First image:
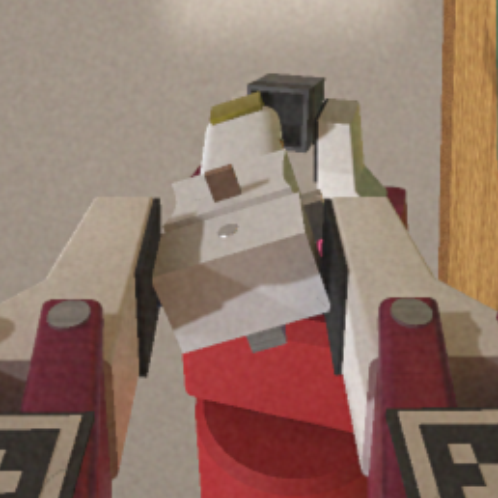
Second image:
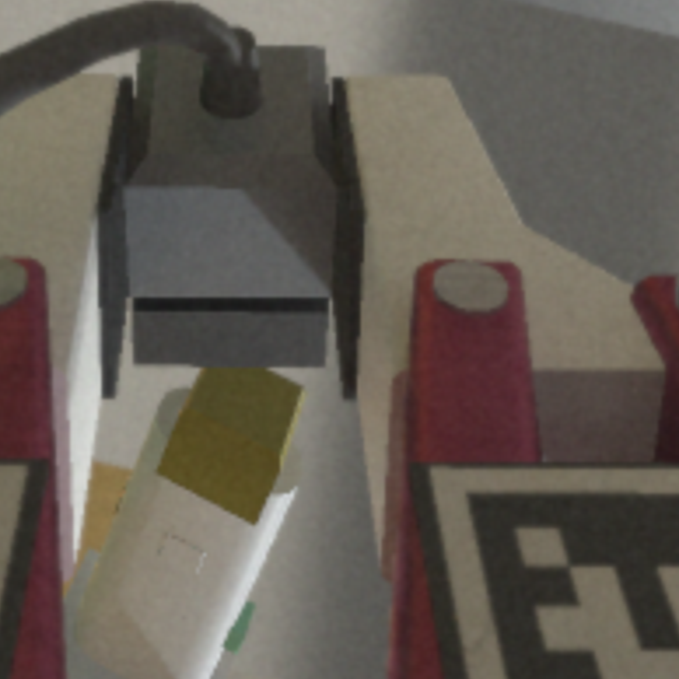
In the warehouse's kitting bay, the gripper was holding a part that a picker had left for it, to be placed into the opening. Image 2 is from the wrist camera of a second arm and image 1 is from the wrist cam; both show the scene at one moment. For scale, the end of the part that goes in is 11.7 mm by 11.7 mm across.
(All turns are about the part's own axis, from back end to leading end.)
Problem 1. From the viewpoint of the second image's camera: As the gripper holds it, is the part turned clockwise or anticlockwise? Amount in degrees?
Clockwise, 19 degrees
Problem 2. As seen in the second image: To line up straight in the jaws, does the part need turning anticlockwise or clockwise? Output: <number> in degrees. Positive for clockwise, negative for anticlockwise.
-19
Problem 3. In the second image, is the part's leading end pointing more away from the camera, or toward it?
Toward
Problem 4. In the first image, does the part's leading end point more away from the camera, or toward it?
Away
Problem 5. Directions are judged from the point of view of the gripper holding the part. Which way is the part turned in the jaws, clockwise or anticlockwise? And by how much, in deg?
Anticlockwise, 19 degrees
